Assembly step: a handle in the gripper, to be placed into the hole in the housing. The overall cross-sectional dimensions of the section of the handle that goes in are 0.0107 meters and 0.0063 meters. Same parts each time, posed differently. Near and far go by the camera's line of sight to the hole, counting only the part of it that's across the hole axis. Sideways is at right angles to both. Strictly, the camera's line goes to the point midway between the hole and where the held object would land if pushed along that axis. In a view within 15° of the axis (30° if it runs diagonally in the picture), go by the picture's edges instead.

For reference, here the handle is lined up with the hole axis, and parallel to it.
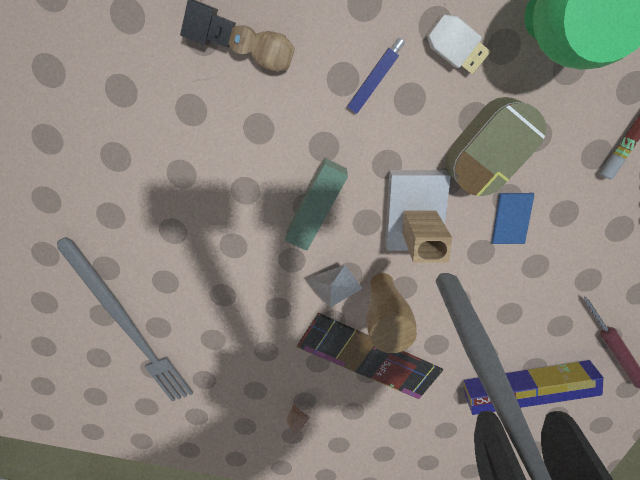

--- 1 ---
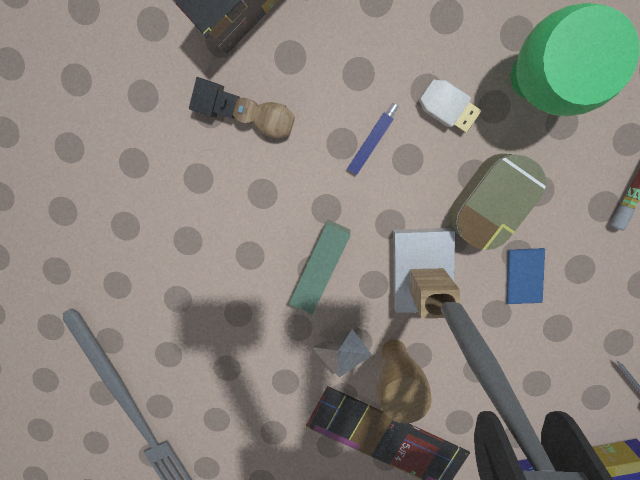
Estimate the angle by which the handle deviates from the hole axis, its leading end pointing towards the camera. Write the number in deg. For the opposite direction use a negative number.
2
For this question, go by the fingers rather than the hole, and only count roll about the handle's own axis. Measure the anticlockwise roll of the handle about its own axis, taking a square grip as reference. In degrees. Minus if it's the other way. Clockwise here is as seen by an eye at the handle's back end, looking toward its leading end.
0
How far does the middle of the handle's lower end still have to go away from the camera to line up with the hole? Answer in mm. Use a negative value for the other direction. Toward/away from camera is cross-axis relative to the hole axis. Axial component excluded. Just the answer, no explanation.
0
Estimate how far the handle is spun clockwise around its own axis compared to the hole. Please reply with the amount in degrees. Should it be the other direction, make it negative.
3
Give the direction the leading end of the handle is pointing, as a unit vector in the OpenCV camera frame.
[0.03, -0.26, 0.96]

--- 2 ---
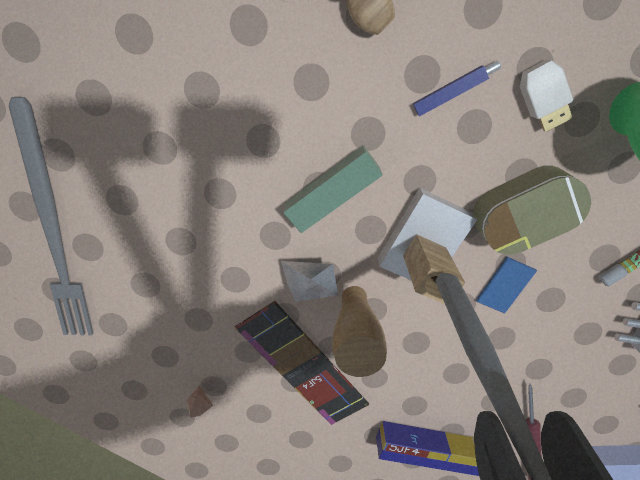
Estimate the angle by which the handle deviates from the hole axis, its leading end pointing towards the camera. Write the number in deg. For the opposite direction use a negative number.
0
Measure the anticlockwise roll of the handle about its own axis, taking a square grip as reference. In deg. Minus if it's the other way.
0
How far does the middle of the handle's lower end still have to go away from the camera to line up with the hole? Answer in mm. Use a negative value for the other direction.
6
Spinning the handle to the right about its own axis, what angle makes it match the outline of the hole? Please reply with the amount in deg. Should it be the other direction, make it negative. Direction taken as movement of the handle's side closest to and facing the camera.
25
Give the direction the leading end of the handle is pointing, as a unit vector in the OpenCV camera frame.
[0.00, -0.43, 0.90]

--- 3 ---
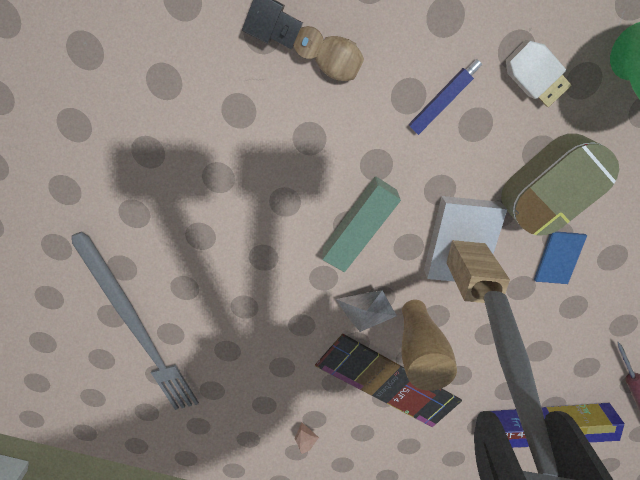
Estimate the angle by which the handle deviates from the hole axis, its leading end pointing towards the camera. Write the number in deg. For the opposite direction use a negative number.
-13
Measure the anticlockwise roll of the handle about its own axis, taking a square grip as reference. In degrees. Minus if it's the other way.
-1
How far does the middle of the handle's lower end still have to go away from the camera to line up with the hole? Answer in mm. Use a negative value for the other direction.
2
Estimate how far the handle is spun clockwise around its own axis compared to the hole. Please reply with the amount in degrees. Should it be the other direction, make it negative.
-6
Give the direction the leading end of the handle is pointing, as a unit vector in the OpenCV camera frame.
[0.21, -0.33, 0.92]

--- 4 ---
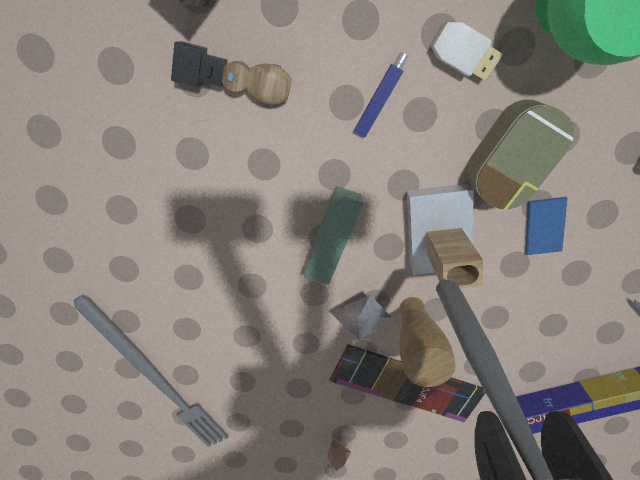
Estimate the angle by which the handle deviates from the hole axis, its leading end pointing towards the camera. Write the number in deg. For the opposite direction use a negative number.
-2
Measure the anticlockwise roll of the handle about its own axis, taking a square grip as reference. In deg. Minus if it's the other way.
7
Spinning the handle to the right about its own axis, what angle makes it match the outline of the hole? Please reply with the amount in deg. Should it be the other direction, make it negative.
0
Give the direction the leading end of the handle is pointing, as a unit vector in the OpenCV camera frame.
[0.00, -0.39, 0.92]

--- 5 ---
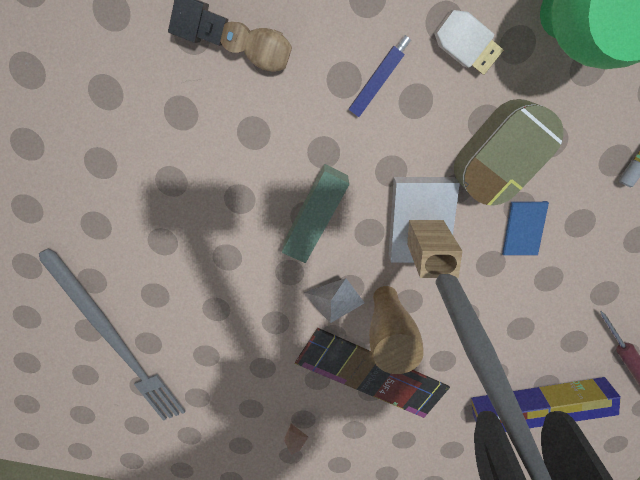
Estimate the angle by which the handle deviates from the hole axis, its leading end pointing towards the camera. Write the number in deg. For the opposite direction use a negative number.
0
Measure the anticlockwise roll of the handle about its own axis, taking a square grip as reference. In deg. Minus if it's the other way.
0
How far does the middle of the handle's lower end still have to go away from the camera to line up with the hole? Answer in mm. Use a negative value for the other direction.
-2
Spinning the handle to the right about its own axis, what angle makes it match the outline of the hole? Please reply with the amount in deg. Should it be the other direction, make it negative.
0
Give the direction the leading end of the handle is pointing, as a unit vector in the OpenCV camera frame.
[0.00, -0.43, 0.90]

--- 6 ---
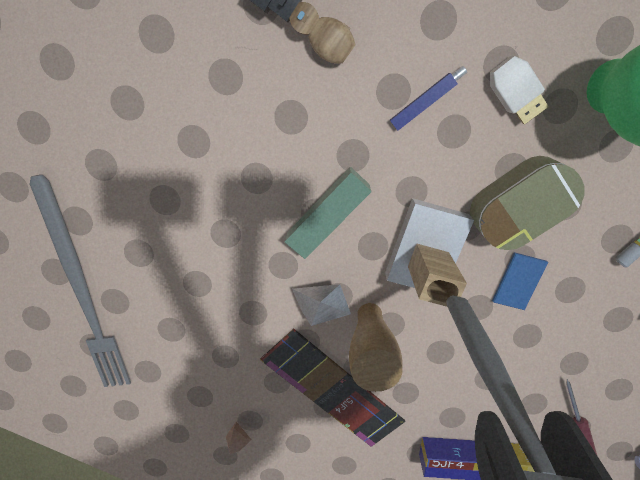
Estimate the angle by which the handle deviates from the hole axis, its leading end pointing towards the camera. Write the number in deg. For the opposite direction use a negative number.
-5
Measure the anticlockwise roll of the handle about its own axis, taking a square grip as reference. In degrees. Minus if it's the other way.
-7
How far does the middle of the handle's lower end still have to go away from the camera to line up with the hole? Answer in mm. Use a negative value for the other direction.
-5
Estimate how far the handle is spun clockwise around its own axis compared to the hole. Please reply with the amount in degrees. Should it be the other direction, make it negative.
-9
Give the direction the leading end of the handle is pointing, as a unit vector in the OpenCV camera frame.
[0.05, -0.30, 0.95]
